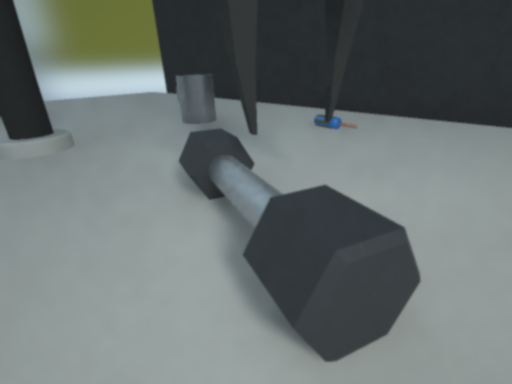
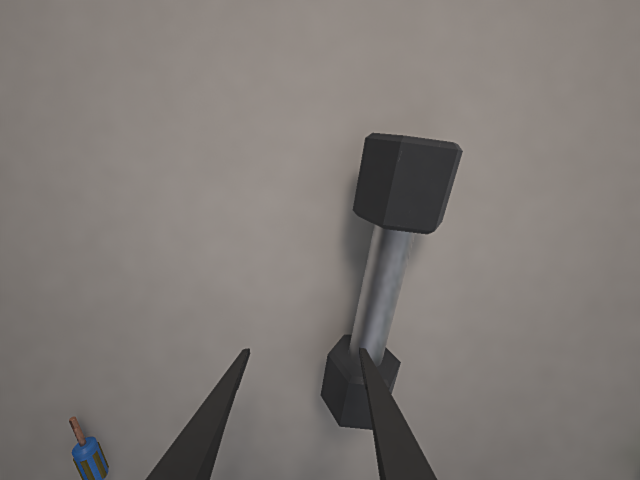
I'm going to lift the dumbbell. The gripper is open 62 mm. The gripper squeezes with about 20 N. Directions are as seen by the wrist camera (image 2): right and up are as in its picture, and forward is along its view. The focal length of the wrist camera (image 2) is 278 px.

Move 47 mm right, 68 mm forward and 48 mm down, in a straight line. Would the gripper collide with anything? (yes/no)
yes
